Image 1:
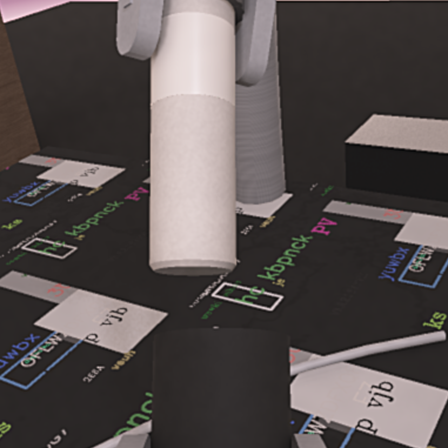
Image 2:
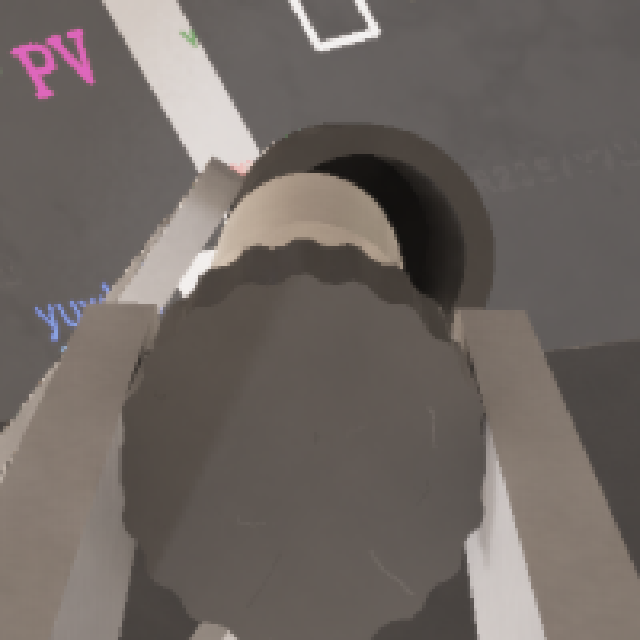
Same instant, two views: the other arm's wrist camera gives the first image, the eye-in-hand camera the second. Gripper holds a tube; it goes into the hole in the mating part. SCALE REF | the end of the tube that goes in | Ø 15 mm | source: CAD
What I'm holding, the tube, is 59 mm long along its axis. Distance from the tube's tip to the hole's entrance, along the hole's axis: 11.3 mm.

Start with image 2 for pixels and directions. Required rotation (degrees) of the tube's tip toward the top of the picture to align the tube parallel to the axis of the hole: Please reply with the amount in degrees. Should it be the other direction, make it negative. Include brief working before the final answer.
Tip at [307, 261]
50 mm back along its center line: [304, 416]
If it were straight, that would be at [367, 333]
The difference has a component of 83.2 px toward the bottom of the picture
At about 18.58 px/mm, that's 83.2 / 18.58 = 4.5 mm
Its rear end leans asin(4.5 / 50) = 5° that way, so its tip points toward the top of the picture
Answer: -5
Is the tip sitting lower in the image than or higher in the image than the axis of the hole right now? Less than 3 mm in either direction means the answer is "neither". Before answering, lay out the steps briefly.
Tip at [307, 261], hole at [364, 256]
Gap along the axis ≈ 11.3 mm
Pushed straight in, it lands at [299, 251]
Its miss has a component of 5.3 px toward the top of the picture
Scale that way ≈ 11.38 px/mm
Offset = 5.3 / 11.38 = 0.5 mm
Answer: neither
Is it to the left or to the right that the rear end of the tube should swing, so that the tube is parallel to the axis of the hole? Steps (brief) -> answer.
Tip at [307, 261]
50 mm back along its center line: [304, 416]
If it were straight, that would be at [367, 333]
The difference has a component of 62.5 px to the left
At about 18.21 px/mm, that's 62.5 / 18.21 = 3.4 mm
Its rear end leans asin(3.4 / 50) = 4° that way, so its tip points to the right
Answer: right
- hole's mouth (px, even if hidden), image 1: [221, 337]
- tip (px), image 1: [193, 271]
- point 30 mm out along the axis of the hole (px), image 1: [222, 176]
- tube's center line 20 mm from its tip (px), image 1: [193, 159]
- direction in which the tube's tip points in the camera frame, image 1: [0.01, 0.99, -0.12]
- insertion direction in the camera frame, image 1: [0.00, 0.97, -0.23]
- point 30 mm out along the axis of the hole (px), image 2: [403, 288]
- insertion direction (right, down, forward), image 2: [-0.09, 0.09, 0.99]
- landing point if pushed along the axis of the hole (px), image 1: [192, 335]
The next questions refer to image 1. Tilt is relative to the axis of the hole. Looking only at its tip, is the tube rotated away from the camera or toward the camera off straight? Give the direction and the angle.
Away from the camera, 6°
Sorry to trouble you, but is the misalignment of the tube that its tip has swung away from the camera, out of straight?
Yes
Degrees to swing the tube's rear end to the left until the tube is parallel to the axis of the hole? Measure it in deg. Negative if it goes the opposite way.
-1
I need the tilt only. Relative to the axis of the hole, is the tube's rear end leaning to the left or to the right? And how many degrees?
1 degree left
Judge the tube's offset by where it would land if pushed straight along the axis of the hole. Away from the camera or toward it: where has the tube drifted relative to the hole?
Toward it
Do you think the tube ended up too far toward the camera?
Yes
